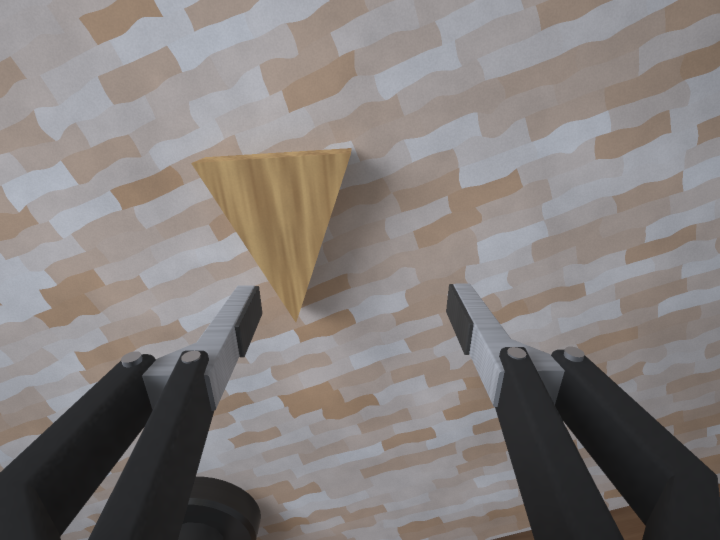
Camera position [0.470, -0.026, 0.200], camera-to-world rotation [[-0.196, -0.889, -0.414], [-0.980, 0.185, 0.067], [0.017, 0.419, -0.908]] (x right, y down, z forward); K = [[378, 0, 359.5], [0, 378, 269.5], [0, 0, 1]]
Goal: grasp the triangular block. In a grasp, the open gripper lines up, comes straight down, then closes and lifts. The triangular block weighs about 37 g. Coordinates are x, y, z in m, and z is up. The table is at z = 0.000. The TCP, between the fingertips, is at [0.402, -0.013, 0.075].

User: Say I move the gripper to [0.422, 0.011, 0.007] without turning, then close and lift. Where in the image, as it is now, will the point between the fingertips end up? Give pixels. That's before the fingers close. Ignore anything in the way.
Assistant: [302, 209]

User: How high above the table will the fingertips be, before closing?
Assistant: 0.007 m

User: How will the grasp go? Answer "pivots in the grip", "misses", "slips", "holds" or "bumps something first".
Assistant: bumps something first

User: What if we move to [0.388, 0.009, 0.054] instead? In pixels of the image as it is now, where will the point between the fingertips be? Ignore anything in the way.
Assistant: [314, 311]

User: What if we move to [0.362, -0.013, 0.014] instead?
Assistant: [368, 305]

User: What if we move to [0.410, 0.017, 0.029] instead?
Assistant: [289, 248]

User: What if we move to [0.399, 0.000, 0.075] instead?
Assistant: [324, 310]

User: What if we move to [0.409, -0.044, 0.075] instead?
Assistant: [434, 266]

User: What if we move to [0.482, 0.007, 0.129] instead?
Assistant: [136, 57]

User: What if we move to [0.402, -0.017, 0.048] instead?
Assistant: [364, 266]
